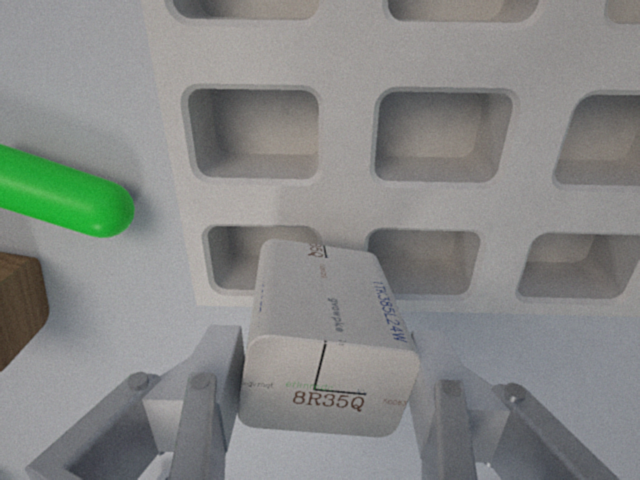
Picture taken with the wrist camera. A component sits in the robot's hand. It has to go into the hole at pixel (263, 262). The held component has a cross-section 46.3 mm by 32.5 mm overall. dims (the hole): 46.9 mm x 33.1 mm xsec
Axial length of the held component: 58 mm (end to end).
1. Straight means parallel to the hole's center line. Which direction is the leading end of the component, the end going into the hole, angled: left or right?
left

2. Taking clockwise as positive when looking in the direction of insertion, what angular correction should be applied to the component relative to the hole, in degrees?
-11°

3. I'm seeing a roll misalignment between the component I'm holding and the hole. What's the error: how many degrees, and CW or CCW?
11° CW

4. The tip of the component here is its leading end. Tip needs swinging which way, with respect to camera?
Toward the camera.

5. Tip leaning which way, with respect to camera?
Away from the camera.

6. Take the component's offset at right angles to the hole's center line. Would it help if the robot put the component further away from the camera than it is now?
Yes

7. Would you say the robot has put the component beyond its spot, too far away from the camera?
No

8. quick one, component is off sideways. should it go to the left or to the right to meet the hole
to the left

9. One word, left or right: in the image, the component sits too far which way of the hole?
right

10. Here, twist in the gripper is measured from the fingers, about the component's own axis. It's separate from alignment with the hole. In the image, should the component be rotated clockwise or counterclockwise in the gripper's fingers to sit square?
counterclockwise
